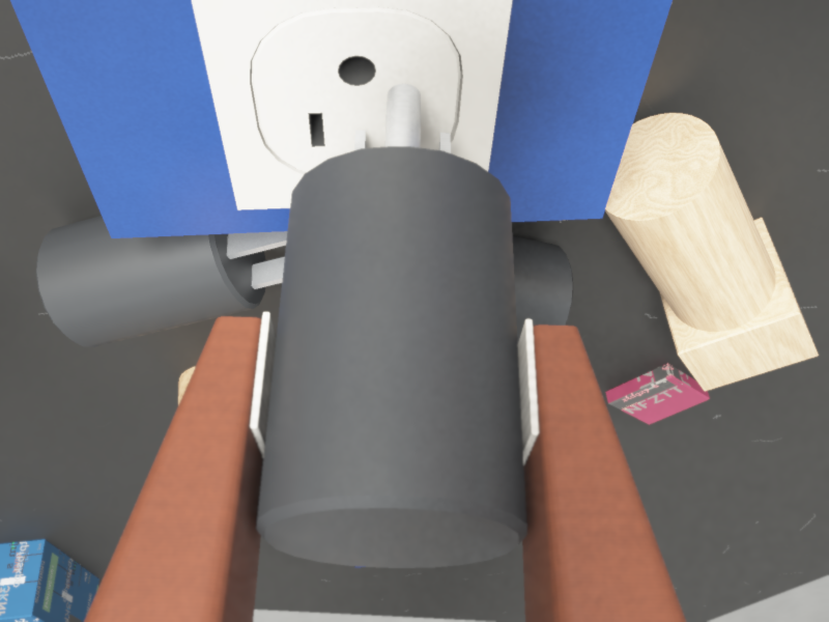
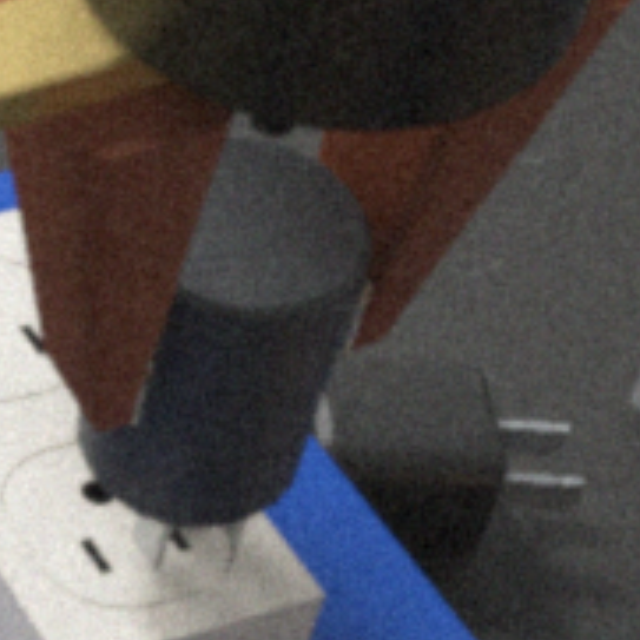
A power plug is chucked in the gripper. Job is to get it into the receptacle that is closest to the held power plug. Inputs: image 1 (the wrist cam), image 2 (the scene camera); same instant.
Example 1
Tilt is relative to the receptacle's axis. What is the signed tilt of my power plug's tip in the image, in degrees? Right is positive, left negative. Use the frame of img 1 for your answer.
5°

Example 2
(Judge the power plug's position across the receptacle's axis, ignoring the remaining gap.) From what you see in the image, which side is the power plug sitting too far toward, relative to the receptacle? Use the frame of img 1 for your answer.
The right

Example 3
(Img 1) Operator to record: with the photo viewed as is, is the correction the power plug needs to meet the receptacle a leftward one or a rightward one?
Leftward

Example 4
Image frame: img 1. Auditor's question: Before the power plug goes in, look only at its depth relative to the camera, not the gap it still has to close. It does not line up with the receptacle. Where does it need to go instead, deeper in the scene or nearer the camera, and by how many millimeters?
Nearer the camera, 2.7 mm

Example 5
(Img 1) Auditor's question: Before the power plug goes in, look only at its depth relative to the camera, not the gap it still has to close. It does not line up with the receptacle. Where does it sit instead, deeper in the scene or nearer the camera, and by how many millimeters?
Deeper in the scene, 2.7 mm

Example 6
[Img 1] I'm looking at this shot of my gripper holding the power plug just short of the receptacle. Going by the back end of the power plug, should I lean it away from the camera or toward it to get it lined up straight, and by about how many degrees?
Toward the camera, 5°
